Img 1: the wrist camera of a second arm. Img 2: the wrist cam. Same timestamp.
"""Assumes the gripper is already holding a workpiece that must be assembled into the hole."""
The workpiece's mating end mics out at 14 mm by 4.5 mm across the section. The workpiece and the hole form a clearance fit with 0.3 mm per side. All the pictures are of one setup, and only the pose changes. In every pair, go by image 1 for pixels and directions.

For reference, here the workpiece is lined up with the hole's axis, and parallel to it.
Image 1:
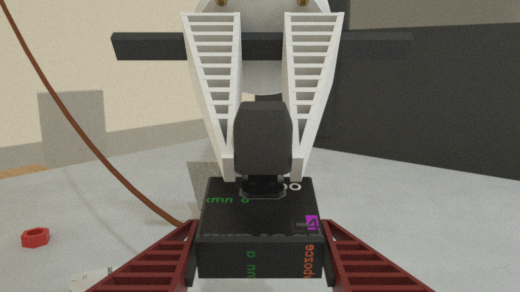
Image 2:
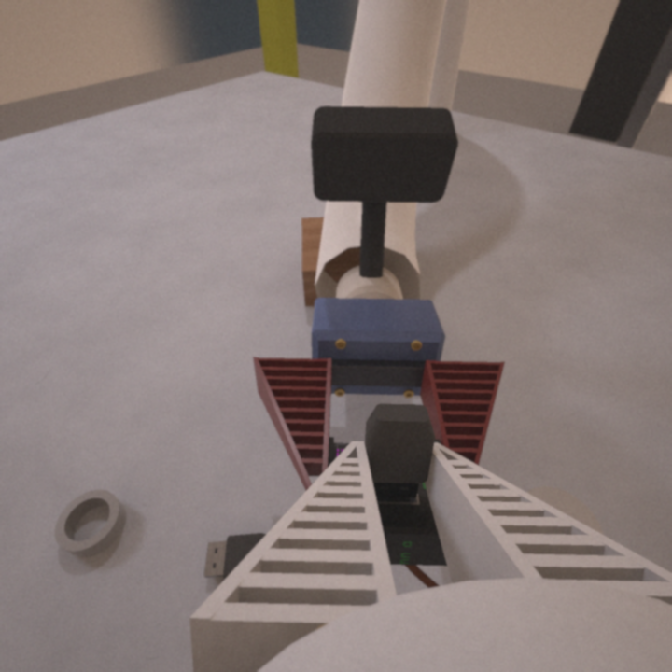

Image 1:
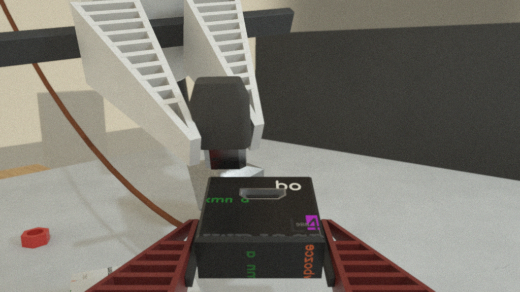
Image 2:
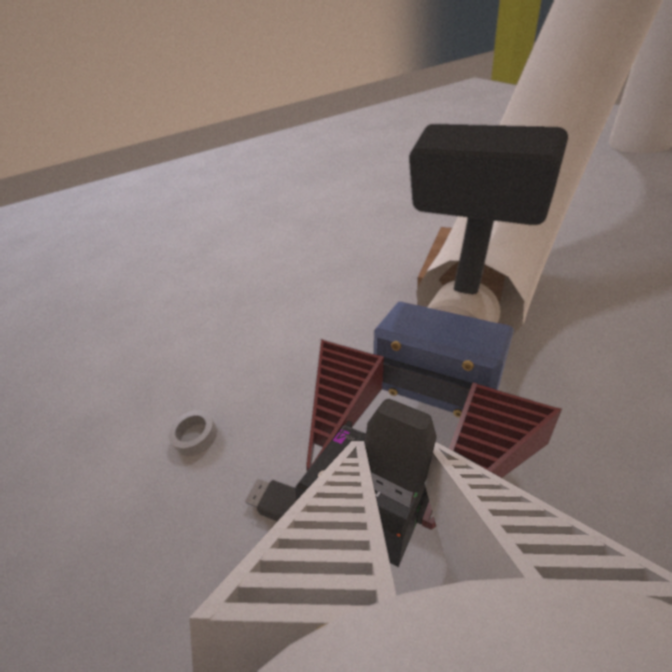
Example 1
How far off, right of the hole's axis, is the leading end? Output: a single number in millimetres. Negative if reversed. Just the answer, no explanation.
-12
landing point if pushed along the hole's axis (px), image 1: (227, 184)
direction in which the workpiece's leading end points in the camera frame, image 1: [0.04, 0.88, 0.48]

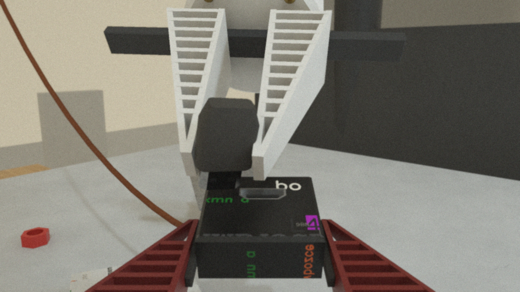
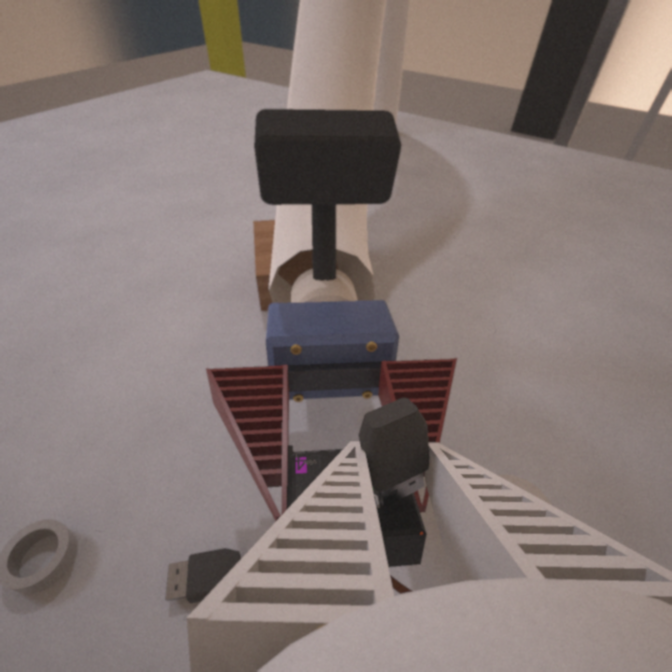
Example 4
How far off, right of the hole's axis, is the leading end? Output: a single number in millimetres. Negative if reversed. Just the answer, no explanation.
-15
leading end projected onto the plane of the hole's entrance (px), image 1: (219, 192)
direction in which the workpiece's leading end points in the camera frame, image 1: [-0.17, 0.85, 0.49]

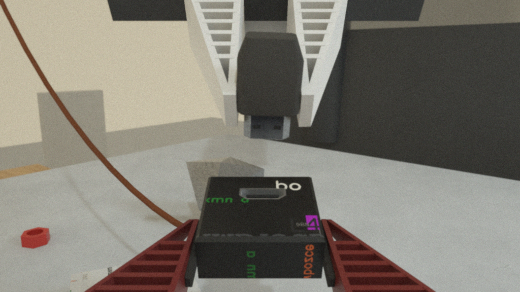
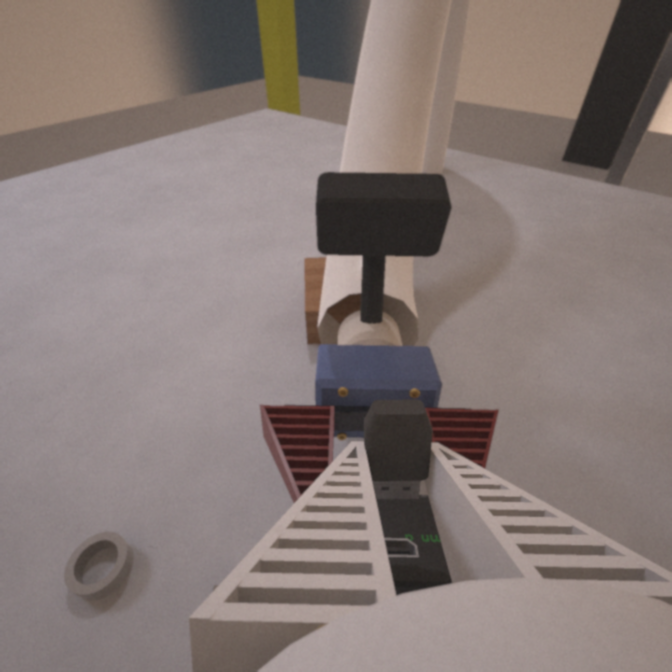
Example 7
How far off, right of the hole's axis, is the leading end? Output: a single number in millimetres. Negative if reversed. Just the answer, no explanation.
1
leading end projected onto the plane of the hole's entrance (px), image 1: (265, 196)
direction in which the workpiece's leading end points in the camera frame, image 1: [-0.04, 0.86, 0.51]

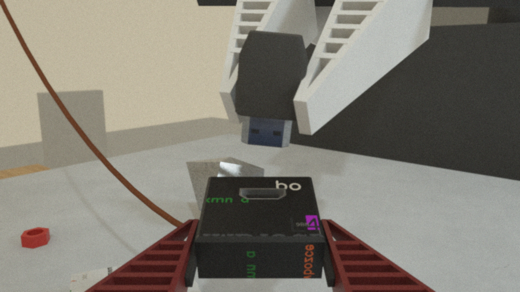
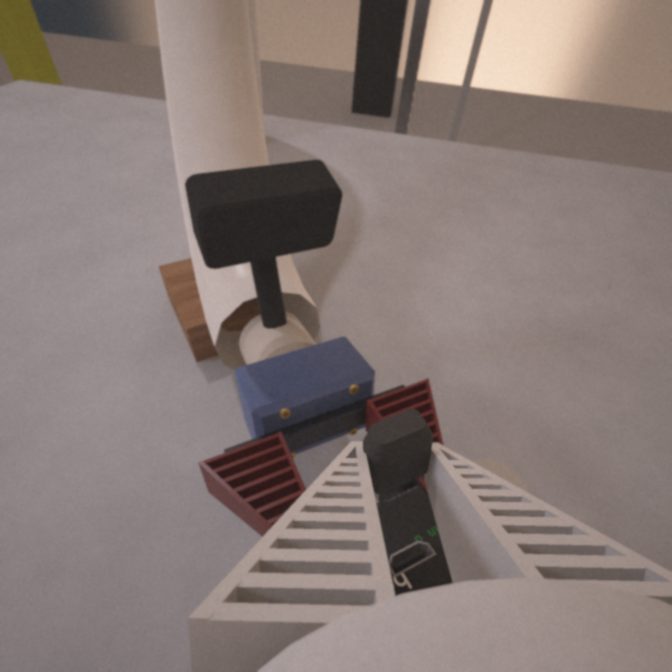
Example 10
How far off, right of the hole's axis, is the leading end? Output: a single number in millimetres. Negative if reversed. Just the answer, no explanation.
1
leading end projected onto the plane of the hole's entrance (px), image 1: (264, 210)
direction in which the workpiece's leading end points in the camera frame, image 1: [-0.09, 0.93, 0.36]
